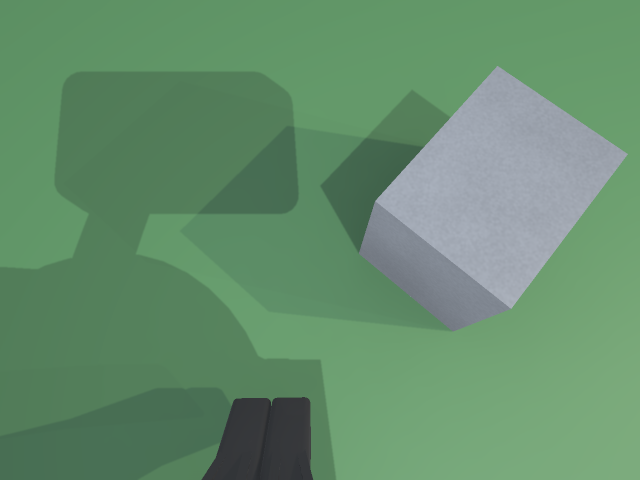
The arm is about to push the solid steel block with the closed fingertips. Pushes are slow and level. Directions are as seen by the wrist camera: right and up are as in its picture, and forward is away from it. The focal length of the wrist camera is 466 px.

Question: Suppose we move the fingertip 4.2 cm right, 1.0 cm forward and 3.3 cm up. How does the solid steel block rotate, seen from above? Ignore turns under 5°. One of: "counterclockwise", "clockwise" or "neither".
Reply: counterclockwise

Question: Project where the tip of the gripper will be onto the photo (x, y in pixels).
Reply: (451, 266)

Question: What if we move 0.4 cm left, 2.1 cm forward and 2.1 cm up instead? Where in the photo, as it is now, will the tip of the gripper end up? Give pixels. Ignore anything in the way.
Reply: (265, 310)

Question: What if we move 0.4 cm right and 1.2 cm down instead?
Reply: (289, 477)

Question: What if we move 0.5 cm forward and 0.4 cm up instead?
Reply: (274, 396)
